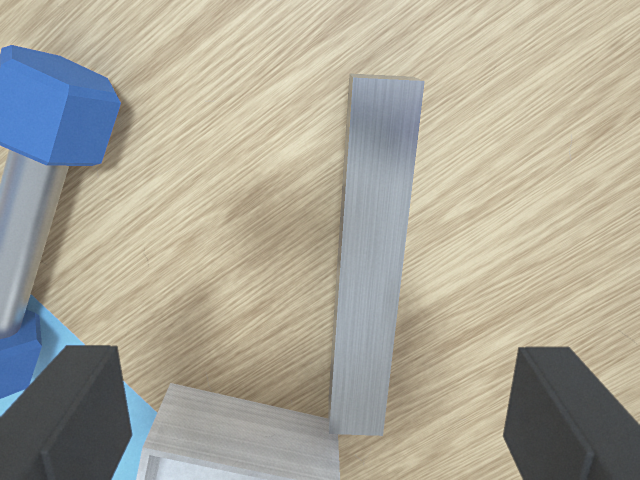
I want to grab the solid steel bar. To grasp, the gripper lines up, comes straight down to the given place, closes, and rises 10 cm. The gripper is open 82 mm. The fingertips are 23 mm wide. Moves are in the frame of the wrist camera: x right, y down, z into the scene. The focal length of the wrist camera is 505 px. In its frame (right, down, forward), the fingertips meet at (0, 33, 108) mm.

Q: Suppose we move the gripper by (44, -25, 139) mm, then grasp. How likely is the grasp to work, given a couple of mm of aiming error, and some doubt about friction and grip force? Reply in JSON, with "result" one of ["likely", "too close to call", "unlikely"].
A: {"result": "likely"}
